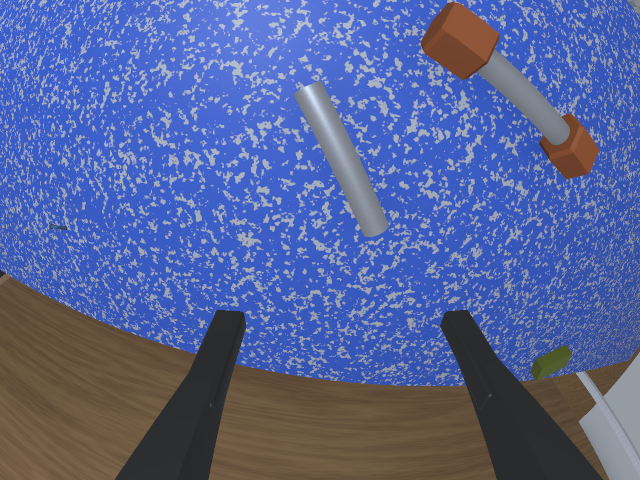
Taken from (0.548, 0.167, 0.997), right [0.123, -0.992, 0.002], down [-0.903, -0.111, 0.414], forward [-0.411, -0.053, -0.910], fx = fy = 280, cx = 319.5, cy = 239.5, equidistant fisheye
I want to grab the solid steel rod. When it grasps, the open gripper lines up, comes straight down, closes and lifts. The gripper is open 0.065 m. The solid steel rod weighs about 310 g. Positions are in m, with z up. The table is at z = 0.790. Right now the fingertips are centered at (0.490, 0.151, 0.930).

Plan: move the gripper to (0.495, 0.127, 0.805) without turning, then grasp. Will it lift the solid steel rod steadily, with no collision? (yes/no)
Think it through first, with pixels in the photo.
Open fingertips: (320, 199) and (408, 203)
Their height above the table: 0.015 m
Way in: clear.
The fingers overlap it by 0.006 m from their tips.
They meet a corner or a slope.
That's too steep for friction to hold.
Answer: no

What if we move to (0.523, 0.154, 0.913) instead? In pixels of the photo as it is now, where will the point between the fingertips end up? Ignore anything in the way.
(351, 205)

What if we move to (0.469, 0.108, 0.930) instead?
(440, 365)

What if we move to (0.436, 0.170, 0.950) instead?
(277, 445)

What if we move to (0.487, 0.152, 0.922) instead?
(339, 314)

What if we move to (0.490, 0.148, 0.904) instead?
(350, 278)

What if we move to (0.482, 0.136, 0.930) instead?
(385, 343)

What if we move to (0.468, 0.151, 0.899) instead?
(333, 313)

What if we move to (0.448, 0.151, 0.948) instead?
(329, 432)
